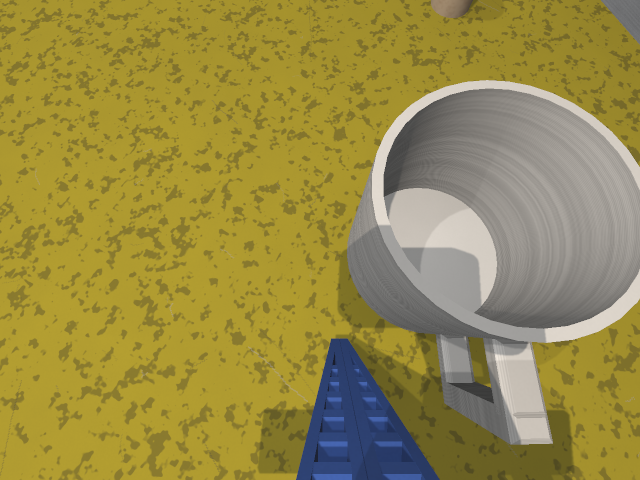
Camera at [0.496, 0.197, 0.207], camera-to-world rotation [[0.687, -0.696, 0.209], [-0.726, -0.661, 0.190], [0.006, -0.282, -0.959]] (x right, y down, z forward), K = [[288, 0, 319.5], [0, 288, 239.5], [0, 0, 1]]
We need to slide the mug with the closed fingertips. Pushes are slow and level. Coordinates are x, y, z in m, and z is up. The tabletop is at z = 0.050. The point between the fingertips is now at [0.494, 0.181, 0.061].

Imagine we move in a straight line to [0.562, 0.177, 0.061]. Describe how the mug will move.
It slides along with almost no turn.

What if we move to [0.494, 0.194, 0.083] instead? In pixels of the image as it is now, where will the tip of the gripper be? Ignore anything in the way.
[320, 332]

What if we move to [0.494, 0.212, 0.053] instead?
[294, 305]
